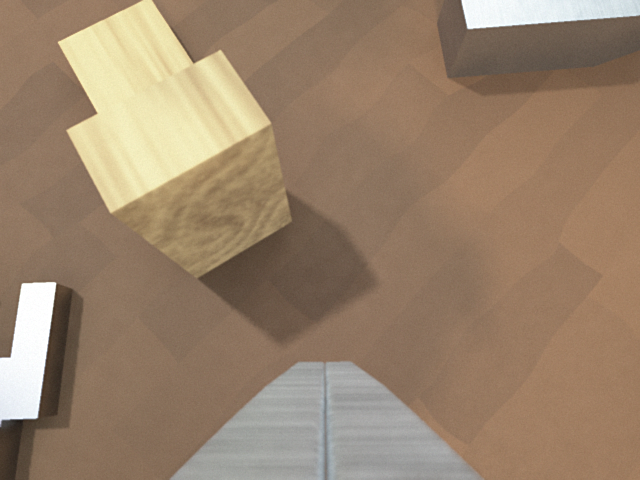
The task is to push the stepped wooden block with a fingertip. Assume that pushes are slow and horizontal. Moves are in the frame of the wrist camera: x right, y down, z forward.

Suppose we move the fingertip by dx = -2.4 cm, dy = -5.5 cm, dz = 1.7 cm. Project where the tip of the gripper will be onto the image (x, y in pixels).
(233, 157)

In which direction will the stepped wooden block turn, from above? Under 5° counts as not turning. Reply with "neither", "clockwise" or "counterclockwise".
counterclockwise

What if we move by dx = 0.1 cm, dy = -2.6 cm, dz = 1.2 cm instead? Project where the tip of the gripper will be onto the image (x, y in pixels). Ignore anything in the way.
(326, 265)

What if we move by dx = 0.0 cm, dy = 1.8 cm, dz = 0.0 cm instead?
(325, 457)

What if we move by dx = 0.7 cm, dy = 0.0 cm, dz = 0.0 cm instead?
(354, 380)

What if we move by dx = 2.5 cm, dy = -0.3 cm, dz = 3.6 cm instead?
(402, 334)
